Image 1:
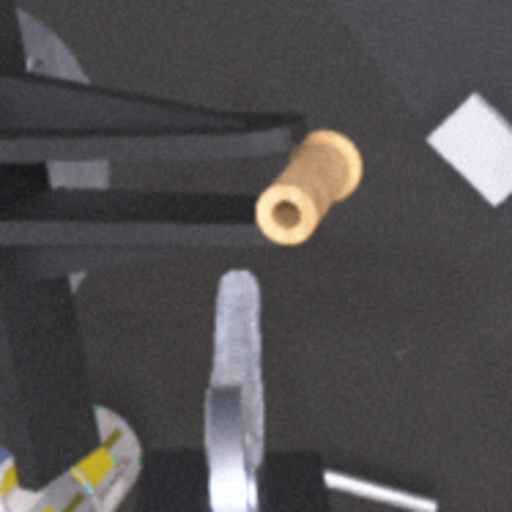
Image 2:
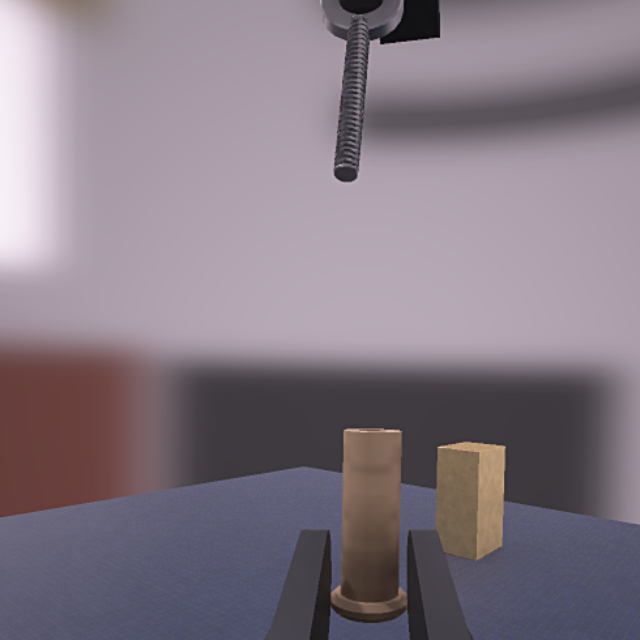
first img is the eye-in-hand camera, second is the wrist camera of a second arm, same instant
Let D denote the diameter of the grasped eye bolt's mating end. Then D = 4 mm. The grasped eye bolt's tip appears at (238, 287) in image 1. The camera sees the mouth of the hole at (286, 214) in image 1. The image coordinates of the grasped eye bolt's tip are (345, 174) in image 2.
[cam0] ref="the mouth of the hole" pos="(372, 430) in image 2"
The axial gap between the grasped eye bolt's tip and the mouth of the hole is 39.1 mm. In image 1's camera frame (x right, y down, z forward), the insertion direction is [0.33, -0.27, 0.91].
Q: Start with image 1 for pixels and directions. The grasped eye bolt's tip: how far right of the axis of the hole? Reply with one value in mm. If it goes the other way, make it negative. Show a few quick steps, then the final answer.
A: Tip at (238, 287), hole at (286, 214)
Gap along the axis ≈ 39.1 mm
Pushed straight in, it lands at (324, 176)
Its miss has a component of 36.8 px right
Scale that way ≈ 7.37 px/mm
Offset = 36.8 / 7.37 = 5.0 mm
Answer: 5.0

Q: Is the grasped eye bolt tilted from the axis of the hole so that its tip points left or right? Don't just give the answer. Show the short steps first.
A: Tip at (238, 287)
30 mm back along its center line: (235, 448)
If it were straight, that would be at (121, 438)
The difference has a component of 109.6 px right
At about 13.01 px/mm, that's 109.6 / 13.01 = 8.4 mm
Its tail end leans asin(8.4 / 30) = 16° that way, so its tip points left
Answer: Left

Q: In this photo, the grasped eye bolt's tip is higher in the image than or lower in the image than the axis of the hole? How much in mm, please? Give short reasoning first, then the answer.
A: Tip at (238, 287), hole at (286, 214)
Gap along the axis ≈ 39.1 mm
Pushed straight in, it lands at (324, 176)
Its miss has a component of 42.3 px up in the image
Scale that way ≈ 7.12 px/mm
Offset = 42.3 / 7.12 = 5.9 mm
Answer: Higher, 5.9 mm

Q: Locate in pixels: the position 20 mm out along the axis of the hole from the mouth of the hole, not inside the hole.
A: (244, 267)

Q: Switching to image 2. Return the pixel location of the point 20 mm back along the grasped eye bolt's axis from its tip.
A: (355, 74)

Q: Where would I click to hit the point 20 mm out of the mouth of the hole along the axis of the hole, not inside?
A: (375, 290)

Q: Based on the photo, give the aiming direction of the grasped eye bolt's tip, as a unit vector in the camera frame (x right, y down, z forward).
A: [-0.07, 0.95, -0.29]

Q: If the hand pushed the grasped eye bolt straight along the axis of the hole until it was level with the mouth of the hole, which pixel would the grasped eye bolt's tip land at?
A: (340, 427)
